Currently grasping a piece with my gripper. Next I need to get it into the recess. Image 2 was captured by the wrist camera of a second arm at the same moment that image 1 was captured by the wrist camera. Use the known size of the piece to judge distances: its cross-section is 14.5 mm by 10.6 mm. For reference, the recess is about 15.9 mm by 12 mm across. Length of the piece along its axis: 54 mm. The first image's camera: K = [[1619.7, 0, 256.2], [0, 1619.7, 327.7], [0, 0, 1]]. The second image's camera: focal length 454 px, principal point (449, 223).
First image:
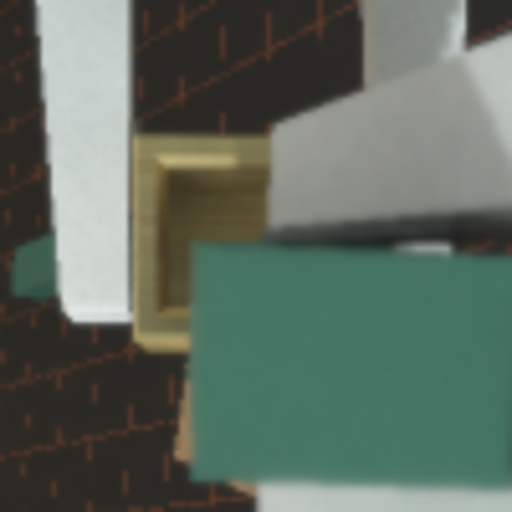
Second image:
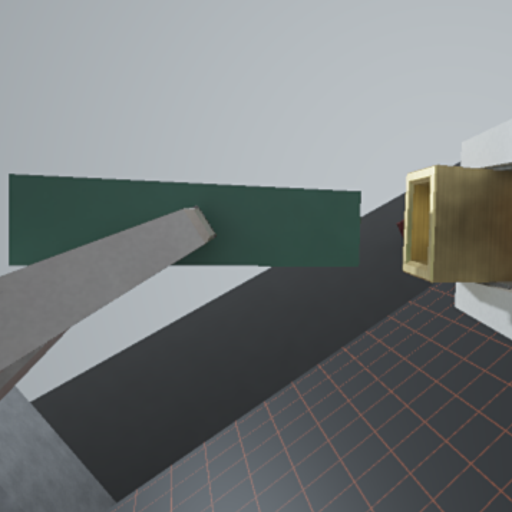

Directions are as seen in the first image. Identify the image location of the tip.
(282, 310)

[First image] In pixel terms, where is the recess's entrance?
(259, 236)

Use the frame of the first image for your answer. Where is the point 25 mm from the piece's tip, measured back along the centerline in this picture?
(307, 330)

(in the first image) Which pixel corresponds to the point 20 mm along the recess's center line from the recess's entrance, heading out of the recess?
(269, 208)

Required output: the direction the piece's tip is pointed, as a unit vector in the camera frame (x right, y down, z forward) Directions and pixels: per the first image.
[-0.05, -0.06, 1.00]

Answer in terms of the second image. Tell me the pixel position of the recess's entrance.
(417, 222)

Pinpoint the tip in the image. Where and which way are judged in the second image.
(357, 227)

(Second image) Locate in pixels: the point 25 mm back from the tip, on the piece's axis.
(221, 223)

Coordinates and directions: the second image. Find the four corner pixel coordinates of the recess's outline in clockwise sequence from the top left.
(409, 184), (429, 180), (426, 266), (406, 260)

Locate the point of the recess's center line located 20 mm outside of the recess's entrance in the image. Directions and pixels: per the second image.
(312, 218)

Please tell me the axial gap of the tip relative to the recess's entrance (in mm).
10

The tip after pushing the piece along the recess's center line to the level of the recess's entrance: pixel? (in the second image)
(406, 229)

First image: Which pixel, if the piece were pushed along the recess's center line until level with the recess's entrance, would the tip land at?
(276, 317)

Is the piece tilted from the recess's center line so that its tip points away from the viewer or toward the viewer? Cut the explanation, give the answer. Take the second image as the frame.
toward

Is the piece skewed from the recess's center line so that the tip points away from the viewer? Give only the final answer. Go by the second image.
no

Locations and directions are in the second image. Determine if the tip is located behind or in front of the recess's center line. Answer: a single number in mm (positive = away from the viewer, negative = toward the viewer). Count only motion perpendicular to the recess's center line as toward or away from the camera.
7

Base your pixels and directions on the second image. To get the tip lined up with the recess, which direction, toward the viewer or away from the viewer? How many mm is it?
7 mm toward

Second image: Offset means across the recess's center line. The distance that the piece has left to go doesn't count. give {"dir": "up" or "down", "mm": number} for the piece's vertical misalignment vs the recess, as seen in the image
{"dir": "down", "mm": 1}

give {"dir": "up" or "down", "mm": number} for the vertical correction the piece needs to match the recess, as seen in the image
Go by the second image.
{"dir": "up", "mm": 1}

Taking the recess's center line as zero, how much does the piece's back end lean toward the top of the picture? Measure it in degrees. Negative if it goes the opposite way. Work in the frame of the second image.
-1

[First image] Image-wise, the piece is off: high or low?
Low

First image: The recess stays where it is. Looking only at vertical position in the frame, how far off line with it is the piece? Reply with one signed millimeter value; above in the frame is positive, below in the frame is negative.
-7 mm
